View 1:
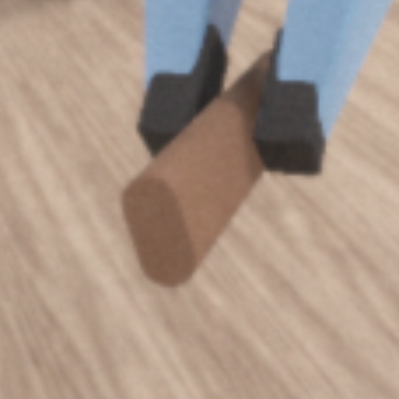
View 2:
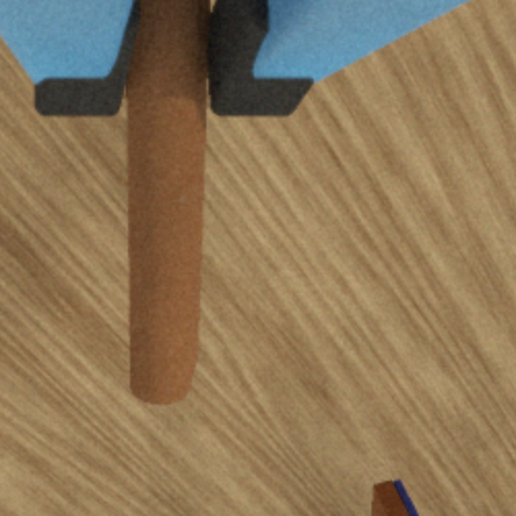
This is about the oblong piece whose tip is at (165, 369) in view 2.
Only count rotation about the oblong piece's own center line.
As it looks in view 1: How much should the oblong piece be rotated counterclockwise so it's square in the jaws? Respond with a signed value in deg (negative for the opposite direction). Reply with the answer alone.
-18

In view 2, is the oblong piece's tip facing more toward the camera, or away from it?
Away

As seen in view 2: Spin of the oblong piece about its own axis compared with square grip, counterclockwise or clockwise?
Clockwise

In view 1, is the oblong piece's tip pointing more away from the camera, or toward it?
Toward
